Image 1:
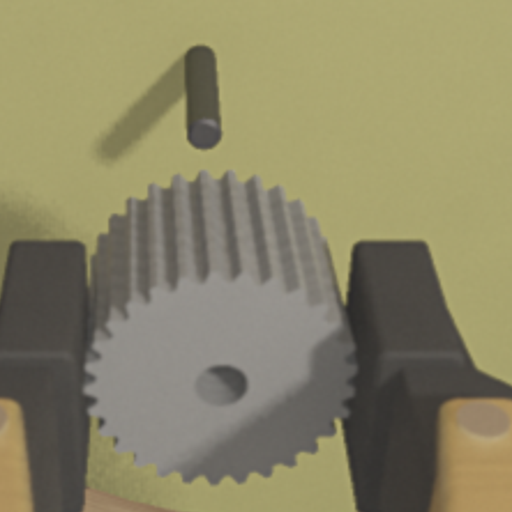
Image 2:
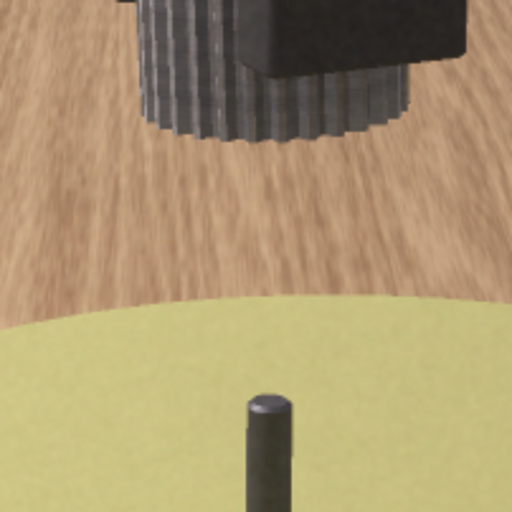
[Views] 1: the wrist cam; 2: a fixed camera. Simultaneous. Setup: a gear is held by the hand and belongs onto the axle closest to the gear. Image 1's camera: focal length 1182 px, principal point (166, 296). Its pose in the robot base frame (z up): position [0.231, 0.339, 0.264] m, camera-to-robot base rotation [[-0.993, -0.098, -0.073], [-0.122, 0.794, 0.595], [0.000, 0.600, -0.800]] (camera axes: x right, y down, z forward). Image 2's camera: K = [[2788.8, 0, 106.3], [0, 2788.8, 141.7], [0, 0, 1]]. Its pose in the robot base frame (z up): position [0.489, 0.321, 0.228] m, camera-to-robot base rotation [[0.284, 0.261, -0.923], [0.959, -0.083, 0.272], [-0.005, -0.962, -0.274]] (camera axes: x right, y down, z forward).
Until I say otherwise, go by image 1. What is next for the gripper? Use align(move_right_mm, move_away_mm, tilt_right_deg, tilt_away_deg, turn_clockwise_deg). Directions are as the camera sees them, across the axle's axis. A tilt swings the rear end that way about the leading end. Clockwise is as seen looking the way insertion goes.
align(0.2, -0.1, -2, 2, 0)
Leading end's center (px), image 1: (210, 275)
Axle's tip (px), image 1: (204, 136)
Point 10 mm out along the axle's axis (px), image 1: (206, 172)
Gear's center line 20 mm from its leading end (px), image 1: (220, 379)
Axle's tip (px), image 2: (269, 400)
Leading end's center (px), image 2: (274, 107)
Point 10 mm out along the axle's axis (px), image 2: (270, 315)
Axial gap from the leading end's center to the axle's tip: 33.8 mm
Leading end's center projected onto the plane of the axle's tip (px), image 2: (271, 400)
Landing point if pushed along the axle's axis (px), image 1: (203, 137)

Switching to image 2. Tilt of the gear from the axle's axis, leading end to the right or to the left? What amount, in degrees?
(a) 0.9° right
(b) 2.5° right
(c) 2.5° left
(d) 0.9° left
b

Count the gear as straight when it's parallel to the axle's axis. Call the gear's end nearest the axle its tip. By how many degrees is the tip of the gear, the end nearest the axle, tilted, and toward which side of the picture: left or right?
2.5° to the right
